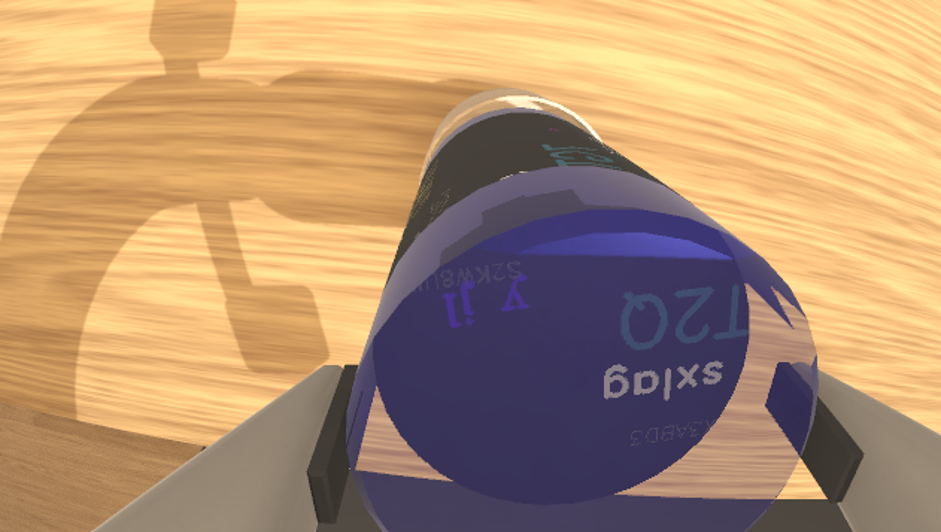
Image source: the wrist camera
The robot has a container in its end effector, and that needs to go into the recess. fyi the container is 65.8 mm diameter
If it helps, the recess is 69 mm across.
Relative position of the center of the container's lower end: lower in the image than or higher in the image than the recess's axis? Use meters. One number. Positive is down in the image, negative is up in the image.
0.0002

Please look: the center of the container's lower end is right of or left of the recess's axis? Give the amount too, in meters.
Left, 0.0013 m

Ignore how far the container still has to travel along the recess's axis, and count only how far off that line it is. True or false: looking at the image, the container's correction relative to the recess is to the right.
True

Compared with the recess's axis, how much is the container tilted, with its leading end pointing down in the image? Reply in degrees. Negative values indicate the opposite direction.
0

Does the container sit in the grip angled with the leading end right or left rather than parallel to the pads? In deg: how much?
0°

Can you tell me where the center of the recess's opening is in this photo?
(518, 195)

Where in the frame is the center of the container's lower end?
(517, 204)

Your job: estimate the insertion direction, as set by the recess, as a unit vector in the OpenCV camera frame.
[0.04, -0.46, 0.89]

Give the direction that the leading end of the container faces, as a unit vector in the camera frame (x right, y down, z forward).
[0.04, -0.46, 0.89]

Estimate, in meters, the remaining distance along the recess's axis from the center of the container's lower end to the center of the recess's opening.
Unclear from nearly end-on: roughly 0.0060 to 0.0270 m. A side view would settle it.

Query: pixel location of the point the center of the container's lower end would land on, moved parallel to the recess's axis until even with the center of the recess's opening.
(515, 195)

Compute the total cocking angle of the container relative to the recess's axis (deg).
0°
